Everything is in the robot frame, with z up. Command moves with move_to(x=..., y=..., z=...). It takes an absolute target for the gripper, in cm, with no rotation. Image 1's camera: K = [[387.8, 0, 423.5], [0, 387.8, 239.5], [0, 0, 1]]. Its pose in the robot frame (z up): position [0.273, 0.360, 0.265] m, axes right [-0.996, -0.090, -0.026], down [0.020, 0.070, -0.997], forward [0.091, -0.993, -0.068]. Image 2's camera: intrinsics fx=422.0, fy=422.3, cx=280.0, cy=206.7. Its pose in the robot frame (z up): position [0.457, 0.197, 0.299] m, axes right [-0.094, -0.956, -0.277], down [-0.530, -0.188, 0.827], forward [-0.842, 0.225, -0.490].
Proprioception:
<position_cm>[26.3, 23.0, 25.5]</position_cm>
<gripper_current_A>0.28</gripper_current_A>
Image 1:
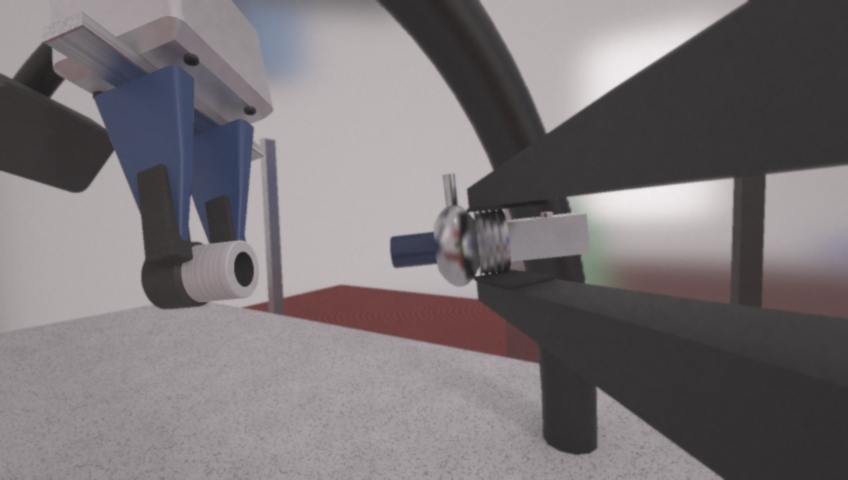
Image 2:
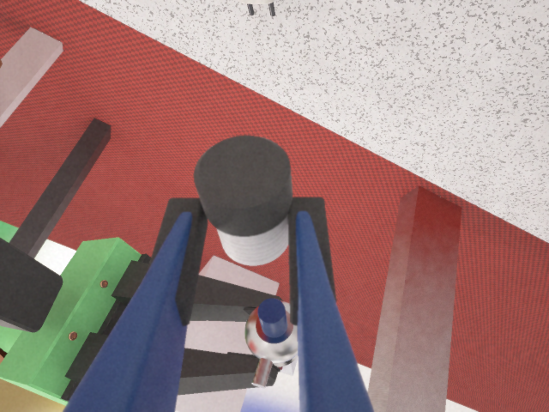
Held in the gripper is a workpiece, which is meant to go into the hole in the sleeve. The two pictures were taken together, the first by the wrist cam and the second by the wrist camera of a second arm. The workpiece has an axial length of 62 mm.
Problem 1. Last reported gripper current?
0.28 A
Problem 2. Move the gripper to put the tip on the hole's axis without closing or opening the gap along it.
move_to(x=26.3, y=23.0, z=25.5)
